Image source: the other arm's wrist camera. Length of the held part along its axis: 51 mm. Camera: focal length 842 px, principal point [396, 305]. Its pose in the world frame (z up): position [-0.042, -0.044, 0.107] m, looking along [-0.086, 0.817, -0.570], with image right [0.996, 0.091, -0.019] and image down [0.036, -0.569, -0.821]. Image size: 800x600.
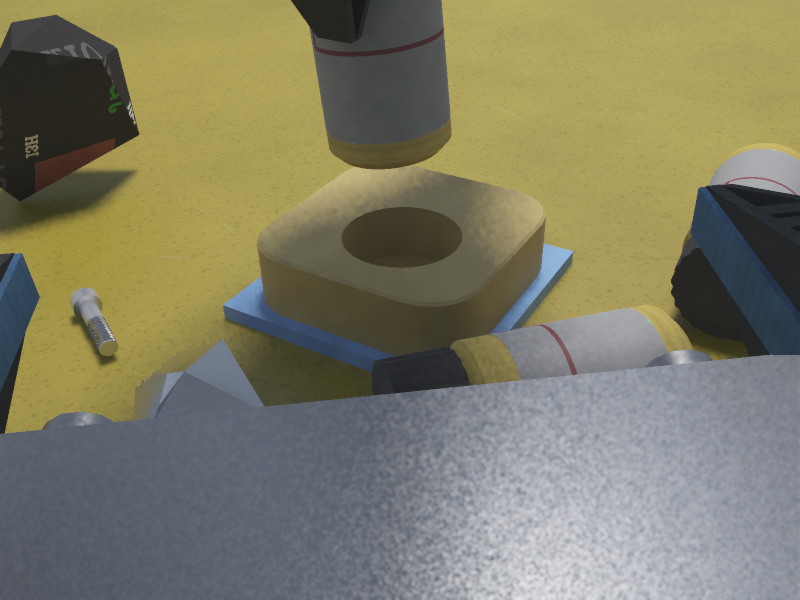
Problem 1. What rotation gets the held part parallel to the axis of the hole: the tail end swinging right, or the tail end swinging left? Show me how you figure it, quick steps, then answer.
Lower end at [391, 148]
20 mm back along its center line: [379, 46]
If it were straight, that would be at [388, 47]
The difference has a component of 9.7 px left
At about 5.44 px/mm, that's 9.7 / 5.44 = 1.8 mm
Its tail end leans asin(1.8 / 20) = 5° that way, so its lower end points right
Answer: Right
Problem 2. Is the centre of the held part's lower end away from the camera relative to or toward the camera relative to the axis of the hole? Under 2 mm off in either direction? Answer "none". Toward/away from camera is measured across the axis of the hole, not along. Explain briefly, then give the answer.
Lower end at [391, 148], hole at [401, 235]
Gap along the axis ≈ 20.0 mm
Pushed straight in, it lands at [393, 236]
Its miss has a component of 0.6 px toward the camera
Scale that way ≈ 2.38 px/mm
Offset = 0.6 / 2.38 = 0.3 mm
Answer: none
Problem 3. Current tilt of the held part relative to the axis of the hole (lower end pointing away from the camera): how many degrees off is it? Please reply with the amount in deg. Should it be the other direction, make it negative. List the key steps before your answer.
If it were straight, the held part would be seen about 66° from end-on
It's seen about 68° from end-on
Its tail end leans 68 - 66 = 2° away from the camera, so its lower end points toward the camera
Answer: -2
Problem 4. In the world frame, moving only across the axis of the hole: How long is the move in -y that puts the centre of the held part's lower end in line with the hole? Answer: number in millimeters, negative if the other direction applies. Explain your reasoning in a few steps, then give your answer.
Move right ≈ 1.8 mm, along [0.99, 0.10, 0.00]
Move away from the camera ≈ 0.3 mm, along [-0.10, 0.99, 0.00]
y: 1.8 × 0.1 + 0.3 × 0.99 = 0.5 mm
Answer: -0.5
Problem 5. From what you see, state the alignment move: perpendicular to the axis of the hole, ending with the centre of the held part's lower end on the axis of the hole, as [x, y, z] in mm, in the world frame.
[1.7, 0.4, 0.0]
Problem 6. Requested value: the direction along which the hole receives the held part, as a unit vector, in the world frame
[0.00, 0.00, -1.00]
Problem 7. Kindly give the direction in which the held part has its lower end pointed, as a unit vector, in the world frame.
[0.09, -0.03, -1.00]
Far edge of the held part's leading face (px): [391, 130]
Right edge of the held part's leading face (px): [442, 143]
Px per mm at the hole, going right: 4.7
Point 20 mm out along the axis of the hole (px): [400, 147]
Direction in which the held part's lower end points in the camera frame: [0.11, 0.84, 0.53]
